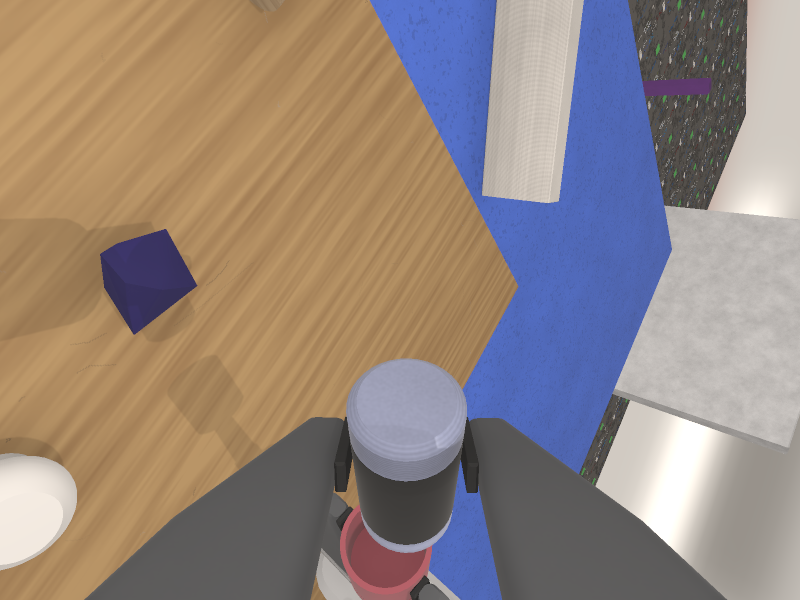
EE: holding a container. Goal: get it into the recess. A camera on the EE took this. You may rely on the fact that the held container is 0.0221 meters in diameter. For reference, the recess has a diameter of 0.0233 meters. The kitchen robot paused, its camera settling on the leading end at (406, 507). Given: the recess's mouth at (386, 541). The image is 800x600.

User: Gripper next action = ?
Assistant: Tilt the container's rear end 6.7° toward the bottom of the picture, pivoting on its leading end. Move the container 5.7 mm to the left and 0.9 mm toward the bottom of the picture. Then push it straight in.
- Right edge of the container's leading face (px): (443, 507)
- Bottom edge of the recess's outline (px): (385, 587)
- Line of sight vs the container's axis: 23.3°
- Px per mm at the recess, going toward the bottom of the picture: 3.8
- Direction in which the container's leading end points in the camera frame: [0.01, 0.72, 0.70]
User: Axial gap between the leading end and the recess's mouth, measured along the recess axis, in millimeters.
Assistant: Can't tell exactly when looking along the axis: about 15 to 32 mm. A side view would settle it.
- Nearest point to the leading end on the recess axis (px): (382, 511)
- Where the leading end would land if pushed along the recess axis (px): (406, 538)
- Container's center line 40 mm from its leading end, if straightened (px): (407, 439)
